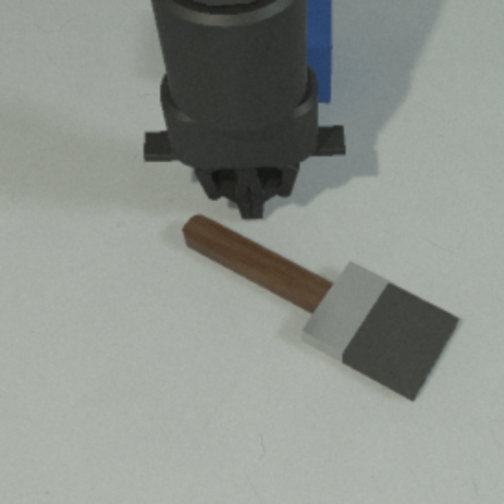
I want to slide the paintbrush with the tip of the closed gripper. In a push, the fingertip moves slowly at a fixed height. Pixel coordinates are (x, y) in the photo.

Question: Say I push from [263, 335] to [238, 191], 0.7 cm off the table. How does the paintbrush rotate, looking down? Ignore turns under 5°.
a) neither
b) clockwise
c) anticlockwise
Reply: b
